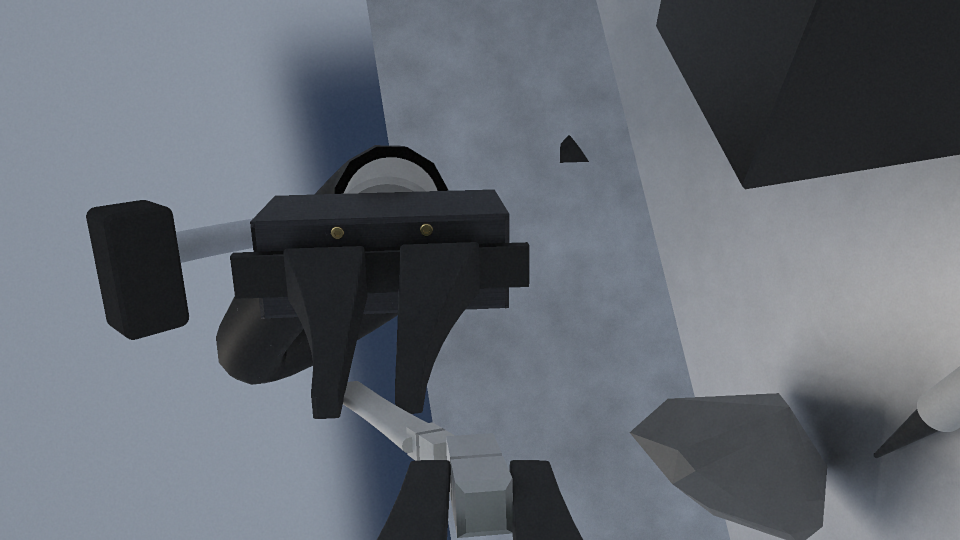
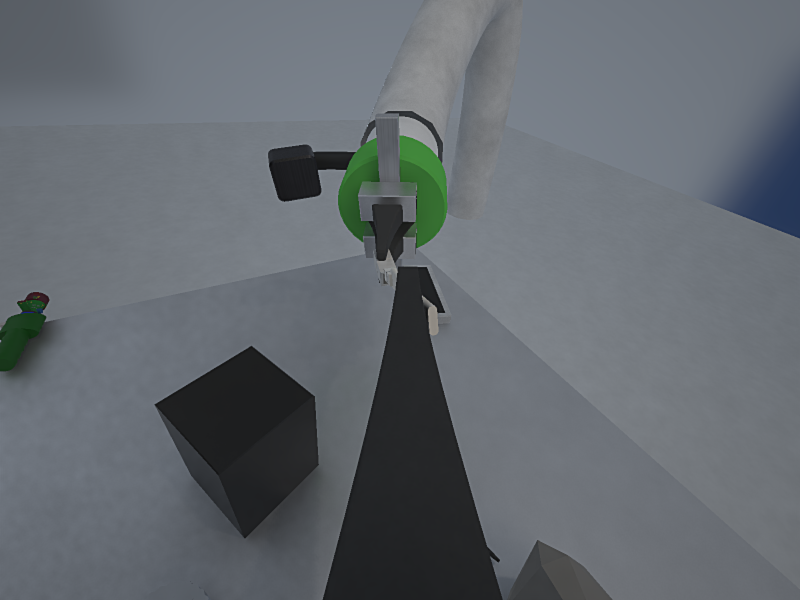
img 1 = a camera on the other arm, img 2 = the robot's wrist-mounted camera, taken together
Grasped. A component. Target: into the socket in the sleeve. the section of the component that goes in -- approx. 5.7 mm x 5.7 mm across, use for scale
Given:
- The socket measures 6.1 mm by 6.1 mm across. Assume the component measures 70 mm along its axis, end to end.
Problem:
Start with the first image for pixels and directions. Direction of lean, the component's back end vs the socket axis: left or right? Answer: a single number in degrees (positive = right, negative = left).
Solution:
-20
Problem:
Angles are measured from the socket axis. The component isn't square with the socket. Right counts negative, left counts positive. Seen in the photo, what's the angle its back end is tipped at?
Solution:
20°
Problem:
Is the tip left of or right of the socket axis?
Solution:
left
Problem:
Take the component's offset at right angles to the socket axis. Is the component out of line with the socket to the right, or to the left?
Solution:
left
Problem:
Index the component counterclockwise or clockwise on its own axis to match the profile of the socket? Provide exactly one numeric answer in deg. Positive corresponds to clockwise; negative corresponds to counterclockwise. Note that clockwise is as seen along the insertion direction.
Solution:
0
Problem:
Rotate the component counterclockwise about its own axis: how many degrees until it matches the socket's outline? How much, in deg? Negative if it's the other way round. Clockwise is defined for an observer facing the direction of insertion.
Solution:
0
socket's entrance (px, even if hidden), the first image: (470, 457)
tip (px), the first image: (447, 456)
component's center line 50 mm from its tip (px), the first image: (365, 402)
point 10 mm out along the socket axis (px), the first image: (465, 440)
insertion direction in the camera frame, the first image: [0.11, 0.07, -0.99]
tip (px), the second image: (389, 273)
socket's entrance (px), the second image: (389, 278)
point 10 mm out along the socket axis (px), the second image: (393, 290)
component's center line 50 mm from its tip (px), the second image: (416, 302)
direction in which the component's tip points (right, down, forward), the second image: [-0.22, -0.28, 0.93]
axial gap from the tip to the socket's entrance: 1.5 mm
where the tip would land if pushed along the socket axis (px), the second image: (389, 271)
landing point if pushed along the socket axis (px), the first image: (447, 459)
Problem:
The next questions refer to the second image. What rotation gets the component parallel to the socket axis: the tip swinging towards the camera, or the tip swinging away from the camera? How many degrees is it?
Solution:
towards, 20°
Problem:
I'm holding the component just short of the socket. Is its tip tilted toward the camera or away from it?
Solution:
Away from the camera.
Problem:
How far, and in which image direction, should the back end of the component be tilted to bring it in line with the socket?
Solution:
6° to the left
